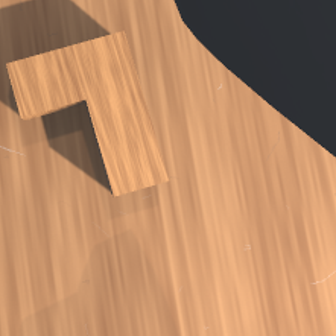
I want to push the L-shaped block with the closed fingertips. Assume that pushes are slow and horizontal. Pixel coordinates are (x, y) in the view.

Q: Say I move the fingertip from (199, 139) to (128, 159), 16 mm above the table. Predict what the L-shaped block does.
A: It slides, and turns clockwise by about 25° (seen from above).
